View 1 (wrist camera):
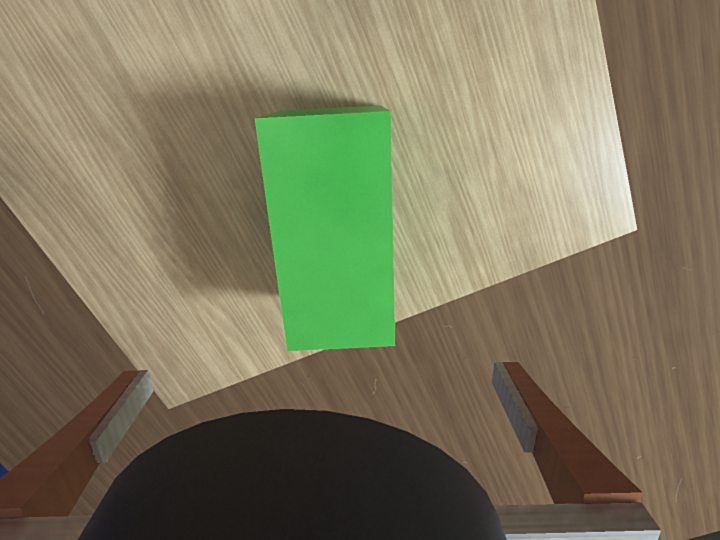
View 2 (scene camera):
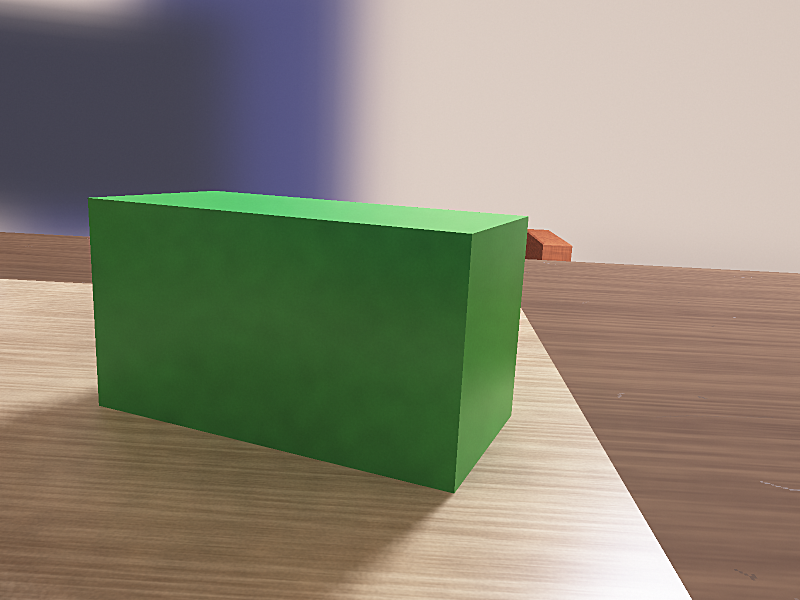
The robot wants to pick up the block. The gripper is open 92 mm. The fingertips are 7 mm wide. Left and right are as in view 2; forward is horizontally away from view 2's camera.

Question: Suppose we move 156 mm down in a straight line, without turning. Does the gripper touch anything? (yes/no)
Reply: yes
